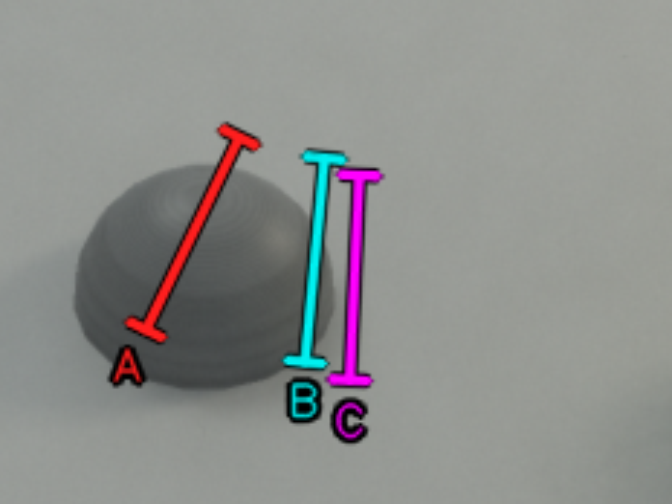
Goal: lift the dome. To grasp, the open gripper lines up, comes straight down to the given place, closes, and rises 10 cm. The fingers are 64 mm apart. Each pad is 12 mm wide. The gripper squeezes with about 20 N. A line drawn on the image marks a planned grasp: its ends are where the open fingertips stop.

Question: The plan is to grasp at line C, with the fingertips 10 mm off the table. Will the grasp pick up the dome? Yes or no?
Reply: No
